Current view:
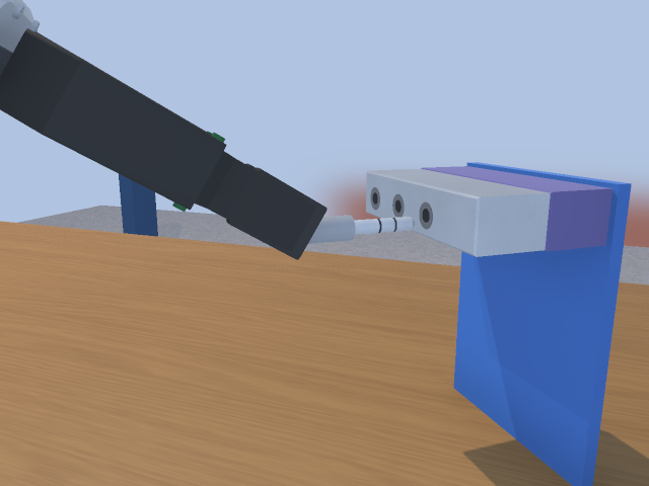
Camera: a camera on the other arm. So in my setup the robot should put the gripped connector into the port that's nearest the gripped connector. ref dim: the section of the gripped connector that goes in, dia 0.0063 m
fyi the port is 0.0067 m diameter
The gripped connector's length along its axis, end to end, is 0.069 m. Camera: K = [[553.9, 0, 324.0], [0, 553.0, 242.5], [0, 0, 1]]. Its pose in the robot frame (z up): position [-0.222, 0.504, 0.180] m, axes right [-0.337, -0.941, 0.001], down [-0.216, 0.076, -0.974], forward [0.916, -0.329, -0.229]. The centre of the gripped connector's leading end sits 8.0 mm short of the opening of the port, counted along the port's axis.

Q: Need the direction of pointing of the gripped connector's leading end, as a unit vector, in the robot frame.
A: [0.00, -1.00, 0.00]

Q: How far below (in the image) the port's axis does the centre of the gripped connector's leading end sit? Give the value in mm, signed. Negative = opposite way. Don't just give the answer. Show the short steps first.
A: Leading end at [411, 223], port at [425, 215]
Gap along the axis ≈ 8.0 mm
Pushed straight in, it lands at [427, 222]
Its miss has a component of 6.6 px toward the bottom of the picture
Scale that way ≈ 2.18 px/mm
Offset = 6.6 / 2.18 = 3.0 mm
Answer: 3.0

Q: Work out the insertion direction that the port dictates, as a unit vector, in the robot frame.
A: [0.00, -1.00, 0.00]

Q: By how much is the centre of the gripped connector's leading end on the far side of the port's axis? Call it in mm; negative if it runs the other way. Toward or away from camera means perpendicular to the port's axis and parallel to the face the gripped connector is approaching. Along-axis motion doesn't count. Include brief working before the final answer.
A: Leading end at [411, 223], port at [425, 215]
Gap along the axis ≈ 8.0 mm
Pushed straight in, it lands at [427, 222]
Its miss has a component of 1.2 px nearer to the camera
Scale that way ≈ 1.11 px/mm
Offset = 1.2 / 1.11 = 1.1 mm
Answer: -1.1

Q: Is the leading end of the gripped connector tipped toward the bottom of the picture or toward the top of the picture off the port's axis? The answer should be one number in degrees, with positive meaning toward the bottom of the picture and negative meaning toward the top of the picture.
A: 0
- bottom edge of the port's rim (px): [426, 222]
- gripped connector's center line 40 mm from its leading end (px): [328, 229]
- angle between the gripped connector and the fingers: 32 deg
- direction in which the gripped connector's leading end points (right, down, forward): [0.94, -0.08, 0.33]
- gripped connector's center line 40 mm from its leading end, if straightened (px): [328, 229]
